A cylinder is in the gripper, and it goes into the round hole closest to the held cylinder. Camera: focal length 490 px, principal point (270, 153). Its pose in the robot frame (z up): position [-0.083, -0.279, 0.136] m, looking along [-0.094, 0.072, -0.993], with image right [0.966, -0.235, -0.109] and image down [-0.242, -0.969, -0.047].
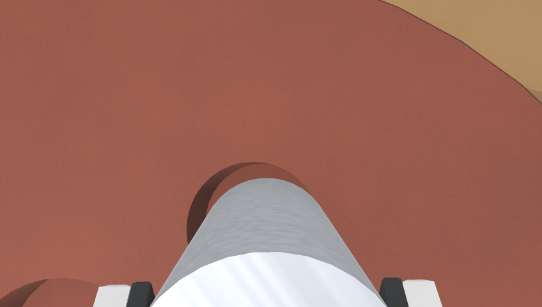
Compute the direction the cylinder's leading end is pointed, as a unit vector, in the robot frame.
[-0.09, 0.13, -0.99]
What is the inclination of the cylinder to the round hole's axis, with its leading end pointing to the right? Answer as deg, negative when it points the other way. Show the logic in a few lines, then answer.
Leading end at (266, 242)
30 mm back along its center line: (267, 289)
If it were straight, that would be at (243, 268)
The difference has a component of 23.4 px to the right
At about 6.49 px/mm, that's 23.4 / 6.49 = 3.6 mm
Its tail end leans asin(3.6 / 30) = 7° that way, so its leading end points to the left
=> -7
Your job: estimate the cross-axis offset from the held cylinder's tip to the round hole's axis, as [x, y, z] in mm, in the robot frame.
[-3.4, 2.7, 0.0]
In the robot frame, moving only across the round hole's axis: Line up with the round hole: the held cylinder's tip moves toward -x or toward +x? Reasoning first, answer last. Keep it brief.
Move to the right ≈ -3.9 mm, along [0.97, -0.24, 0.00]
Move toward the bottom of the picture ≈ -1.8 mm, along [-0.24, -0.97, 0.00]
x: -3.9 × 0.97 + -1.8 × -0.24 = -3.4 mm
=> -x
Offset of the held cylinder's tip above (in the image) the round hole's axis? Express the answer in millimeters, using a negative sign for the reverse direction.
-1.8
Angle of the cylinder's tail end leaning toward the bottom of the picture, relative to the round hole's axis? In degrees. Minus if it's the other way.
6
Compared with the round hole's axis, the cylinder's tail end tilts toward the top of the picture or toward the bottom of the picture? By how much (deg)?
6 degrees down
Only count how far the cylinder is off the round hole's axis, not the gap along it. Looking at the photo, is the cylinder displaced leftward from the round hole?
No
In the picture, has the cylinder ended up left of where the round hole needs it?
No
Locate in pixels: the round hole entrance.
(253, 229)
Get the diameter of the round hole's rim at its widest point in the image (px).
137
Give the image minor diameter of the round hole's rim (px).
134
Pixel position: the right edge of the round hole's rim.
(321, 230)
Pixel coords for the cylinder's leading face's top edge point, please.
(266, 178)
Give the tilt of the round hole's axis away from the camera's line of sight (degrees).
10
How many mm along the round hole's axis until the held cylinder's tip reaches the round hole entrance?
Unclear when looking along the axis: probably 1 to 14 mm. A look from the side would settle it.
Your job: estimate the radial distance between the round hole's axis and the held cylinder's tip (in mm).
4.3
